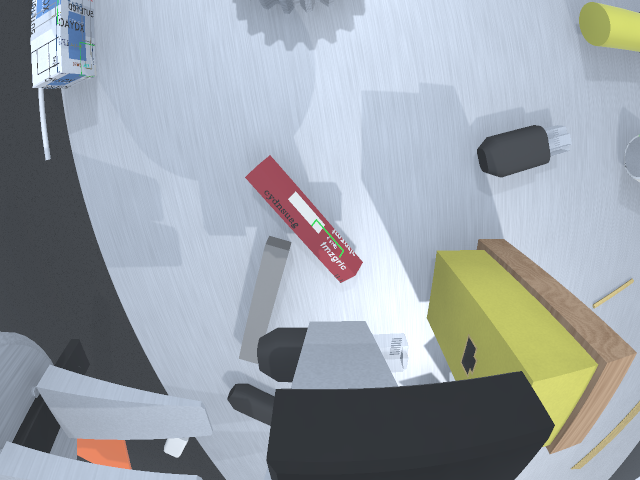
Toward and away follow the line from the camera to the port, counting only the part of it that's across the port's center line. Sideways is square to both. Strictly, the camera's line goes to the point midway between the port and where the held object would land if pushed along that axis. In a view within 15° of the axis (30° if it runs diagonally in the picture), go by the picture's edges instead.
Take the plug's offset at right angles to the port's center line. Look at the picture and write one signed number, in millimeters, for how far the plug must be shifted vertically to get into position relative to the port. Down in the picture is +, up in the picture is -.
+3 mm
